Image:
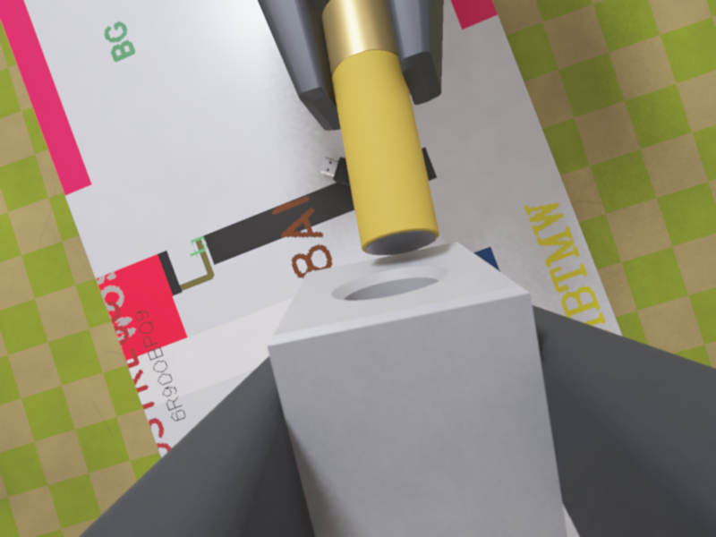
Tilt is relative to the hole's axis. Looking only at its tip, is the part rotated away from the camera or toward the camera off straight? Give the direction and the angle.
Toward the camera, 25°

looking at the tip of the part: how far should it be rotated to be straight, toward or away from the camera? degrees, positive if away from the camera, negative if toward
+25°

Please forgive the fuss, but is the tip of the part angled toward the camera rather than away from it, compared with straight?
Yes

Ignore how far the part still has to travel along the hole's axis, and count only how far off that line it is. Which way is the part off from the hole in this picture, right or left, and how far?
Right, 3 mm

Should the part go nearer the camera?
Yes

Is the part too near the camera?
No

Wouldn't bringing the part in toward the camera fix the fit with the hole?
Yes
